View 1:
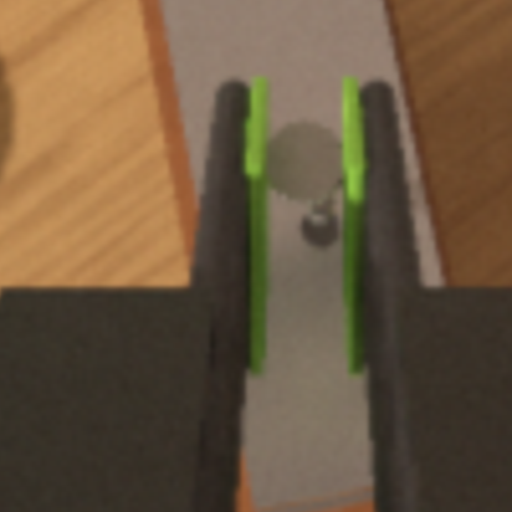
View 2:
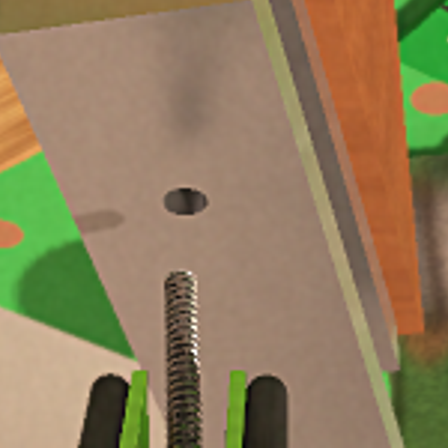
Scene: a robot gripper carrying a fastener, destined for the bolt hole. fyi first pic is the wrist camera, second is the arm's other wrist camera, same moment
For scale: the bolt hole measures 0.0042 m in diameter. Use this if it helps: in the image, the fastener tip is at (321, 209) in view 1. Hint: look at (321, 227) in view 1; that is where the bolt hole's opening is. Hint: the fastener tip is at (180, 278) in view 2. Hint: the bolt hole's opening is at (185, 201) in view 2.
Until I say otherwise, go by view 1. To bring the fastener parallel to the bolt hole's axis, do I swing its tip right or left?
left
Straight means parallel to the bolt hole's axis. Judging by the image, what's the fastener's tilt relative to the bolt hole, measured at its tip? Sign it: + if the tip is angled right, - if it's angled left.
3°
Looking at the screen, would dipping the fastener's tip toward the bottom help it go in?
Yes
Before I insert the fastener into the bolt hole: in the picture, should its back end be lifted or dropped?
Lifted
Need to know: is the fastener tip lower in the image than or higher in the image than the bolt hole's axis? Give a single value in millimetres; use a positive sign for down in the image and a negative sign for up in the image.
-0.2
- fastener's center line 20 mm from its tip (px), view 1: (308, 171)
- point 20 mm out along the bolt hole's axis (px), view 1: (319, 182)
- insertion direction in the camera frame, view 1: [0.01, 0.27, 0.96]
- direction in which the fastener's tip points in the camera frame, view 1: [0.06, 0.22, 0.97]
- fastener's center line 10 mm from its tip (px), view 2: (183, 384)
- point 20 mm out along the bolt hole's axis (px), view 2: (177, 415)
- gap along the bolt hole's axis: 7.6 mm
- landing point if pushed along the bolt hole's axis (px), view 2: (183, 203)
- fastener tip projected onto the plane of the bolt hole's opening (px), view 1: (322, 225)
